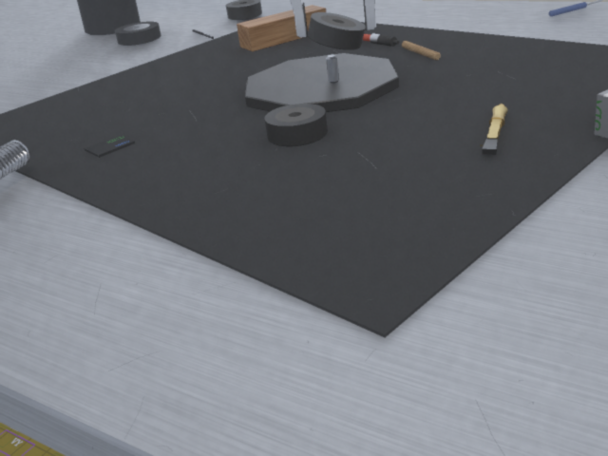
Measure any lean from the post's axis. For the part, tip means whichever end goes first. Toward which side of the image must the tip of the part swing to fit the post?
Right
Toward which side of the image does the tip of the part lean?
Left
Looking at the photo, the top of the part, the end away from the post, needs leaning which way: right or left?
left
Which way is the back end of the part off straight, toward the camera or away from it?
Toward the camera, by 2°.
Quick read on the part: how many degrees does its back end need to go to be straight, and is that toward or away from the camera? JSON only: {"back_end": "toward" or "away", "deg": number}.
{"back_end": "away", "deg": 2}
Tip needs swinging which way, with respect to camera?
Toward the camera.
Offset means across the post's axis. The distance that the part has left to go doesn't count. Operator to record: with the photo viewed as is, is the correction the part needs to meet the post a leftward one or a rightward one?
Leftward
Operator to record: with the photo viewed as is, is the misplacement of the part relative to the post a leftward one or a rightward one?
Rightward
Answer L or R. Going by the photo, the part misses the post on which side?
R
